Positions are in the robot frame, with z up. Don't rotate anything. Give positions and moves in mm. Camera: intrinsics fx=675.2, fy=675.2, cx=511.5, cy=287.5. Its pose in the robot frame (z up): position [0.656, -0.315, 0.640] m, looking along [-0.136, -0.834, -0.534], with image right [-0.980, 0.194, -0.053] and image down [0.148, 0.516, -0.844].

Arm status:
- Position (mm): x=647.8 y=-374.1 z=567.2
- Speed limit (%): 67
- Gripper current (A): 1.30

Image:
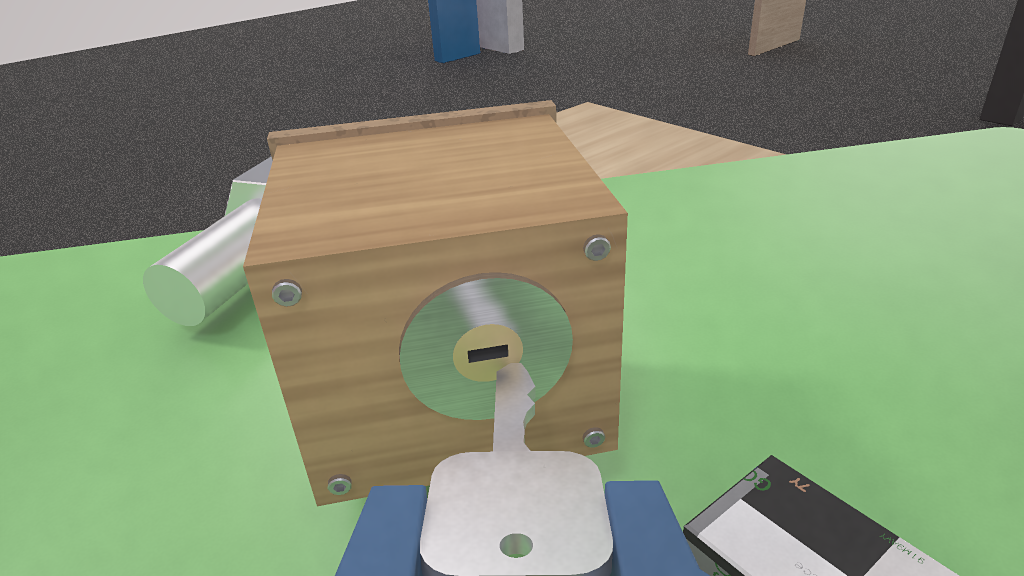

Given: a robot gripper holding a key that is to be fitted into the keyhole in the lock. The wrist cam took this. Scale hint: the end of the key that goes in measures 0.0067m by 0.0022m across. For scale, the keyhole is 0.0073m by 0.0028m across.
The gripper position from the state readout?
x=647.8 y=-374.1 z=567.2
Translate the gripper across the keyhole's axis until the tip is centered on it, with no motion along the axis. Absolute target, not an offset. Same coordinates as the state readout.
x=652.5 y=-374.1 z=571.2
